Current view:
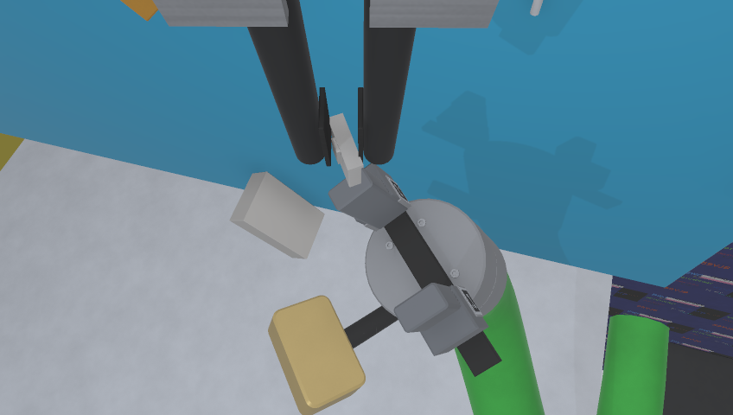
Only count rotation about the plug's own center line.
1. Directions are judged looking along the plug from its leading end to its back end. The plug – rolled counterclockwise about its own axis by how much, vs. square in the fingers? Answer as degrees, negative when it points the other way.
-21

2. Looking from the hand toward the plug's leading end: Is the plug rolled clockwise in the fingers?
no

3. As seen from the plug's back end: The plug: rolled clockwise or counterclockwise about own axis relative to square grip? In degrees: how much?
21° counterclockwise

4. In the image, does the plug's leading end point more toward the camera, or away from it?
away
